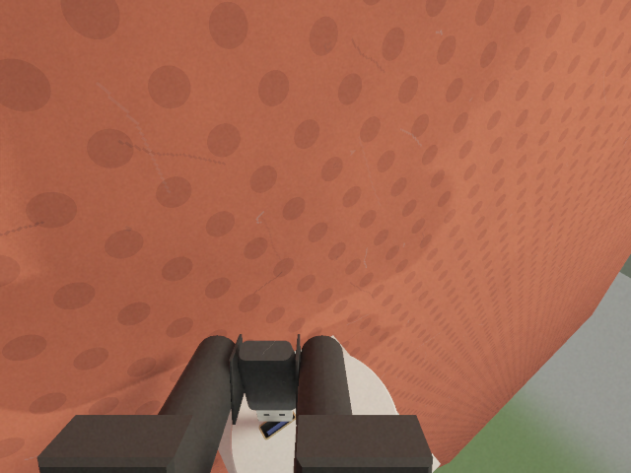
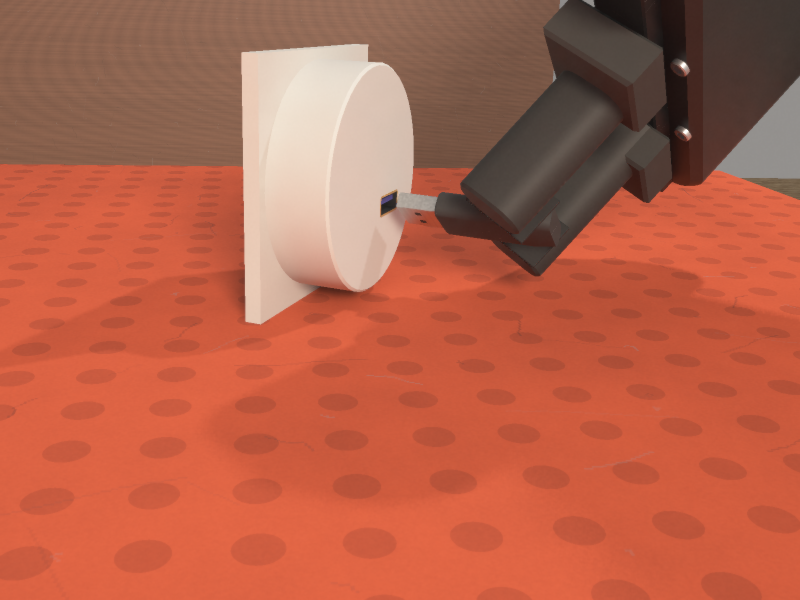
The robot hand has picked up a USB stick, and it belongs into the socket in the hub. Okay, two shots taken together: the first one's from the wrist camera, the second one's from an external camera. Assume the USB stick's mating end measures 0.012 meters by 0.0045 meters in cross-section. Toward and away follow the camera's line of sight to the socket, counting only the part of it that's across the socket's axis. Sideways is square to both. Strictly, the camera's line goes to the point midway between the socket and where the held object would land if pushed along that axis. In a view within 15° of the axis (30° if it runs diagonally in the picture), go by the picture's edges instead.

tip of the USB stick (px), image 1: (275, 415)
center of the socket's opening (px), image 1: (277, 422)
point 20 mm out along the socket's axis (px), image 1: (271, 399)
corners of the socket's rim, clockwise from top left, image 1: (259, 427), (288, 406), (295, 417), (266, 438)
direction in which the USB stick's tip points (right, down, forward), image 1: [0.00, 0.75, 0.66]
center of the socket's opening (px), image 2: (388, 203)
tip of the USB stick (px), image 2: (404, 207)
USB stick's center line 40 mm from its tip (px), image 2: (543, 226)
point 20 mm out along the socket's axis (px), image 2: (456, 211)
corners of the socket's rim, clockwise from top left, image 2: (381, 198), (397, 190), (396, 207), (380, 215)
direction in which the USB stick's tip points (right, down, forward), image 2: [-0.91, -0.16, 0.37]
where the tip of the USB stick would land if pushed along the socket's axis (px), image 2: (388, 206)
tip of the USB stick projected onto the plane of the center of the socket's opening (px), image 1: (277, 419)

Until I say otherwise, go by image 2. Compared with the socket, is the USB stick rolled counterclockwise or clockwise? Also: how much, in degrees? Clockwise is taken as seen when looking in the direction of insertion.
clockwise, 35 deg

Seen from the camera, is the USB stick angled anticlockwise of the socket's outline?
No

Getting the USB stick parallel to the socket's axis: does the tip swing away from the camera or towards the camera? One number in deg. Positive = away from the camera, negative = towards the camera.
-3

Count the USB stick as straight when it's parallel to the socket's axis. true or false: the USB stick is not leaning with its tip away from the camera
false

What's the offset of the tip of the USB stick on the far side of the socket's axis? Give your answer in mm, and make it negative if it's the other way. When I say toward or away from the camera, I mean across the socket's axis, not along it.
-0.1

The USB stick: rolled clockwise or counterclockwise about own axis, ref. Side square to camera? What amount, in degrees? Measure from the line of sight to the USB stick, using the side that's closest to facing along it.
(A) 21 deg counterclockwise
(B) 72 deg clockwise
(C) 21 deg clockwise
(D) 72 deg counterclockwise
C

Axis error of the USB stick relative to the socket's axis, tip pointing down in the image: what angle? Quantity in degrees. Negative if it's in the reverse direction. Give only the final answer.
-1
